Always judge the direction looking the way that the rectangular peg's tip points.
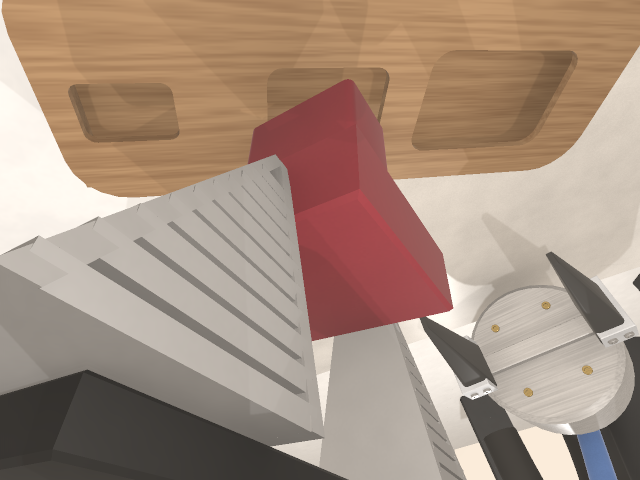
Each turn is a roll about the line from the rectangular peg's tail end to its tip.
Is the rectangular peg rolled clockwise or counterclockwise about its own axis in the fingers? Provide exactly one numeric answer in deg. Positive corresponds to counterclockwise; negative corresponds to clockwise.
+3
